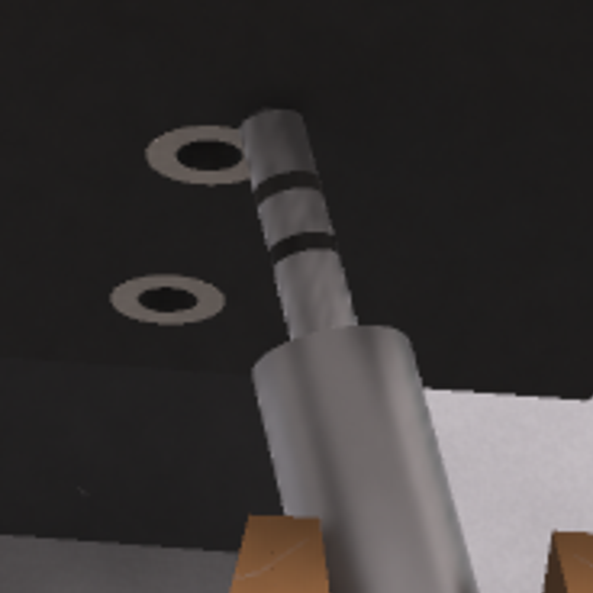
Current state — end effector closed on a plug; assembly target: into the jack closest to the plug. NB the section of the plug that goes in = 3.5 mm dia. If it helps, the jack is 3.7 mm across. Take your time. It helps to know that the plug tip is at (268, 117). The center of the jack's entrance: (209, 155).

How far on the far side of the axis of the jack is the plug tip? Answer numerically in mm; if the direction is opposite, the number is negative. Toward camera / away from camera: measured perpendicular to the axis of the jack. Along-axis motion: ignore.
-5.2

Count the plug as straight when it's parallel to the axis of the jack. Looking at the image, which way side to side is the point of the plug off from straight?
Left

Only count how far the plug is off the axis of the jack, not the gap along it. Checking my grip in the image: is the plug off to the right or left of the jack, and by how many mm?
Right, 3.3 mm

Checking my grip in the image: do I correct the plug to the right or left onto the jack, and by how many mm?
Left, 3.3 mm
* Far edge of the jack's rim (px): (209, 170)
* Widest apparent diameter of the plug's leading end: 45 px
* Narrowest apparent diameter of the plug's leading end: 20 px
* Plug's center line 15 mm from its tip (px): (335, 378)

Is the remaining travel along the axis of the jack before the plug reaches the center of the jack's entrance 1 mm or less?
Yes
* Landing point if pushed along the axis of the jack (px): (268, 110)
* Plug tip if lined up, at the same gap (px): (209, 161)
